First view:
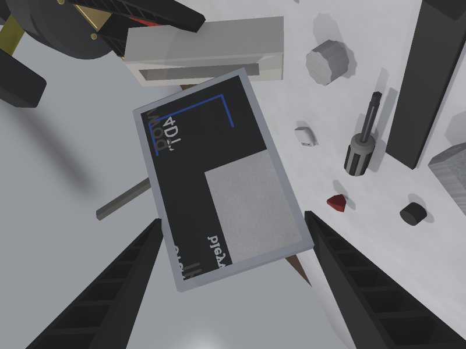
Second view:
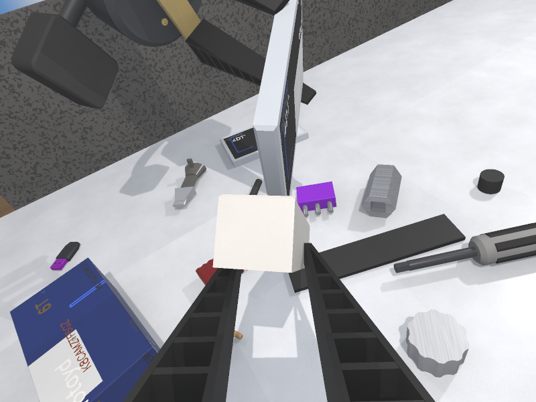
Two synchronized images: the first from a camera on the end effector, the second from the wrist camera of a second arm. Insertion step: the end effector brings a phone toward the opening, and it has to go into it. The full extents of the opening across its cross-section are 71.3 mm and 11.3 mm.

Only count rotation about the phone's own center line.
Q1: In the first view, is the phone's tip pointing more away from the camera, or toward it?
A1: Away

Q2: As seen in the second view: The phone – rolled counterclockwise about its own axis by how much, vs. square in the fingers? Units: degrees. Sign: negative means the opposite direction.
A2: -9

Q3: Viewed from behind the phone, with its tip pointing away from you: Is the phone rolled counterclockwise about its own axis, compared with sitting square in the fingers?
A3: Yes
